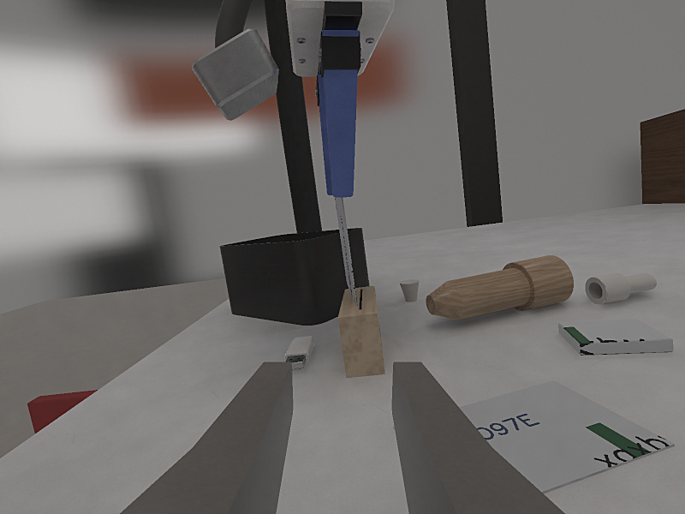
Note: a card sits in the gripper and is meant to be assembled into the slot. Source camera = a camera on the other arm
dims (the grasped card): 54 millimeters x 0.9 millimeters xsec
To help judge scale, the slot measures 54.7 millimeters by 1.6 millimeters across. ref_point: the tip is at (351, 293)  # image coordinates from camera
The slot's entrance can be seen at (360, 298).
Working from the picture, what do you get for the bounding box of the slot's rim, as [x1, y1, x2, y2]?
[358, 289, 362, 309]
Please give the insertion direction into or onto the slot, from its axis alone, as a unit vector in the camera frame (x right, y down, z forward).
[0.13, 0.98, 0.13]
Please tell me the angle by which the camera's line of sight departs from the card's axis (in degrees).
72°
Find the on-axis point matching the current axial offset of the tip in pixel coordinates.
(360, 295)
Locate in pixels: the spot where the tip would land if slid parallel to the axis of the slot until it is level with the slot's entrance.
(352, 296)
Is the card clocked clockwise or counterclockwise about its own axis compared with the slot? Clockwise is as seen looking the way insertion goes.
Counterclockwise
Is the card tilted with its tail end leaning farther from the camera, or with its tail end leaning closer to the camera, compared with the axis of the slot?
Closer
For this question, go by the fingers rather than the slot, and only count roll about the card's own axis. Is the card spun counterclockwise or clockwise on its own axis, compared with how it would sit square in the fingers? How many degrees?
0°
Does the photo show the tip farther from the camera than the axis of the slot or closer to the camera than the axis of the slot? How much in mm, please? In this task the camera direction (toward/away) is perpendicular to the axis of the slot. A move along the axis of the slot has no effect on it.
Hard to tell from this view: somewhere between 5 mm farther and 17 mm farther. I'd look again from closer, or from another side.
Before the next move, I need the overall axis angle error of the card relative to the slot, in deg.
5°
